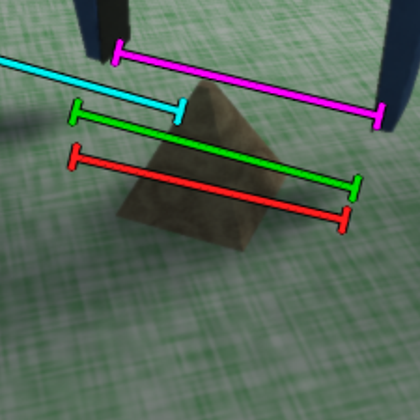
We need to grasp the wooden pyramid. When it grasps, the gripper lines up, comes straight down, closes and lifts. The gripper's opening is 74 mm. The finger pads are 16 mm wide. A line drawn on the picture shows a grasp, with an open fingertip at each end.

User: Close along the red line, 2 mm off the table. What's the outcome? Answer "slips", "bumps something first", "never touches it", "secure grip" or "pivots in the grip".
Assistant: secure grip
